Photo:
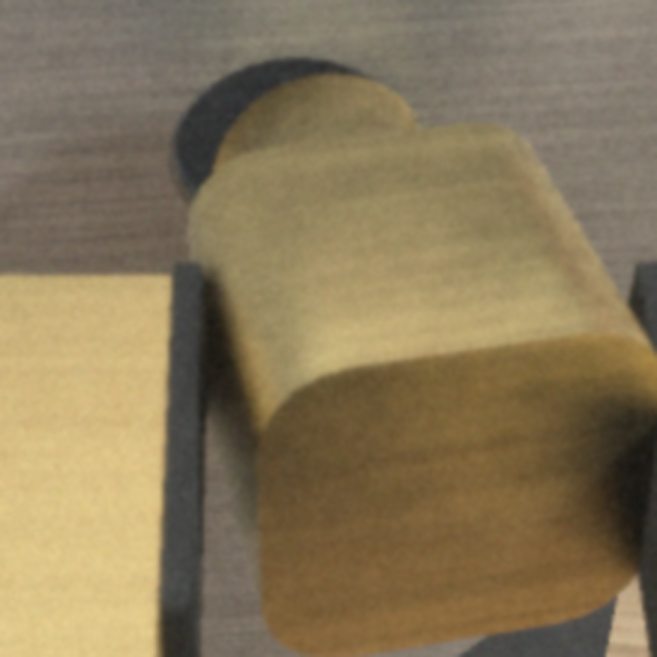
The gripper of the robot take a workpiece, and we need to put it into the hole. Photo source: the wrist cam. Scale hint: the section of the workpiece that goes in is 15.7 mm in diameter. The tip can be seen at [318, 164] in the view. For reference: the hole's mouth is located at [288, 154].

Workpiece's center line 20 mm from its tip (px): [387, 328]
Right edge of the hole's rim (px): [400, 136]
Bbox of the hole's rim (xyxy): [176, 63, 400, 238]
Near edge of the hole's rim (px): [274, 64]
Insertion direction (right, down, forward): [-0.08, -0.68, 0.73]
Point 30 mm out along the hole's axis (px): [334, 465]
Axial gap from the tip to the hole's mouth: 1.5 mm
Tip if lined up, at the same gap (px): [290, 167]
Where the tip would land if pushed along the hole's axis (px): [316, 151]
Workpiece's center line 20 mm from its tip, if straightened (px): [350, 362]

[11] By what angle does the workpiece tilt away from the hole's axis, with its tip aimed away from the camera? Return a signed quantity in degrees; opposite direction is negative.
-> 6.8

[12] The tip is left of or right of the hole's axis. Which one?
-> Right
